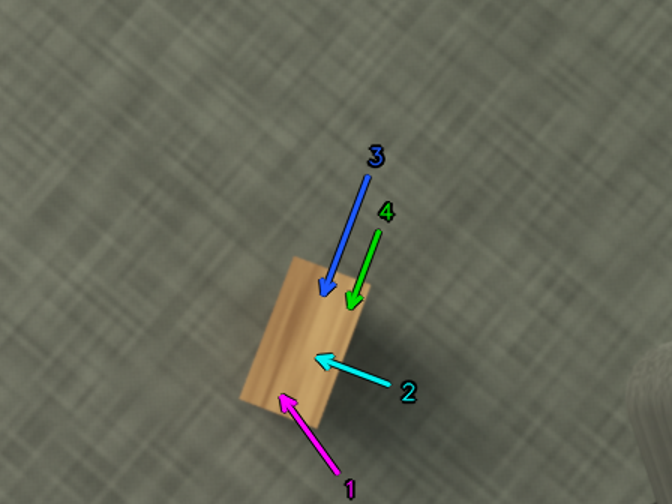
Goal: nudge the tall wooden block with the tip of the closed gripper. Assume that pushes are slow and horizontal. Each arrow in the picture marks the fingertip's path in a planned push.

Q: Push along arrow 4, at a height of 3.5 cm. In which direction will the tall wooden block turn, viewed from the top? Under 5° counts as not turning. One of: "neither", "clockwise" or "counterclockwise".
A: clockwise
